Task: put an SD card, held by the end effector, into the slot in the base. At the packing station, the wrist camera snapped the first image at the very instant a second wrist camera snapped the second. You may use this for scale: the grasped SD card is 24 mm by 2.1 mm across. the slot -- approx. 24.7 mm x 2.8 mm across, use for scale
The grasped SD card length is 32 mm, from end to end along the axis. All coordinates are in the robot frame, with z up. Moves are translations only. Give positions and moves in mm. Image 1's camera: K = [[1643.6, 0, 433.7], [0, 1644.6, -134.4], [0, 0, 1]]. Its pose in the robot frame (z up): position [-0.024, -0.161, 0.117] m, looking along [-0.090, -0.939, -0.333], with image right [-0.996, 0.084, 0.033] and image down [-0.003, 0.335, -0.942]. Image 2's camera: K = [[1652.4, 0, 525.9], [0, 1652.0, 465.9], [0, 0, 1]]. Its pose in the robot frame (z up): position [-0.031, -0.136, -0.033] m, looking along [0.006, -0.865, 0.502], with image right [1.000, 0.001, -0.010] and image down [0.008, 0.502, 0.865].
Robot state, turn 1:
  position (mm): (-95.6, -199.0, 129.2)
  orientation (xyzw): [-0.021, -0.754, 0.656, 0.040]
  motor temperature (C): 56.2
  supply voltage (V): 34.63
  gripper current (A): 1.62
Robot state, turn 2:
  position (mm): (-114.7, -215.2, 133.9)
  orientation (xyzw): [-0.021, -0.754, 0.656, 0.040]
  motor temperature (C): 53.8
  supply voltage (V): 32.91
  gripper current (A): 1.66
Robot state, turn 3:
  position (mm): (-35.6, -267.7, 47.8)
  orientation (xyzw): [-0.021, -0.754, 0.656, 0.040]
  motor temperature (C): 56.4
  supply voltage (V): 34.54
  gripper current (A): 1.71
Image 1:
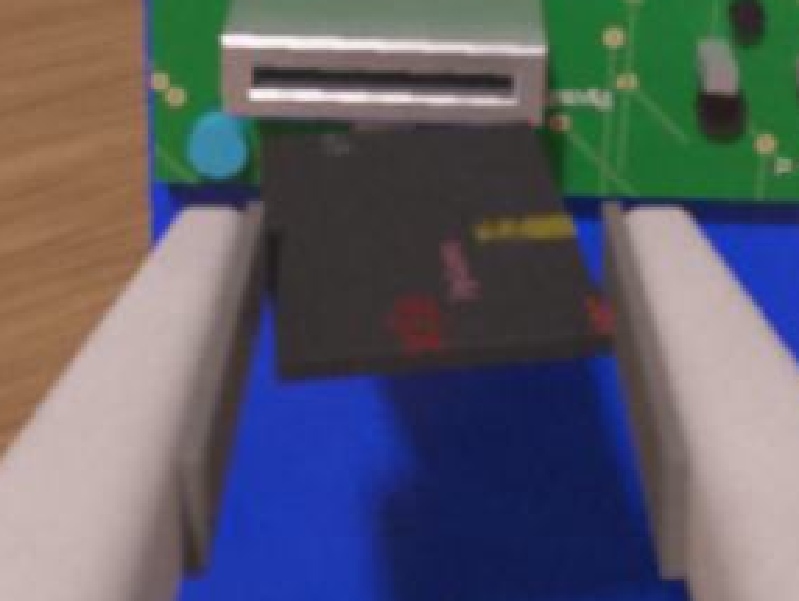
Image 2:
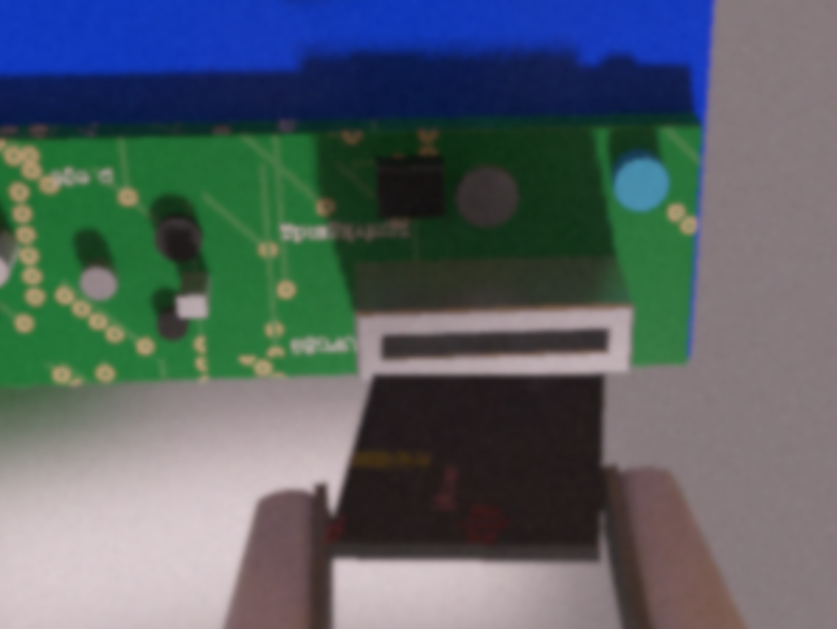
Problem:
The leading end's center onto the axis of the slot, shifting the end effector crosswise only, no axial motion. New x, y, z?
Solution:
(-34.2, -267.8, 48.2)
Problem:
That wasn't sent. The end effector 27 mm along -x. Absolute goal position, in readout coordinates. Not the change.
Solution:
(-62.6, -267.7, 47.8)
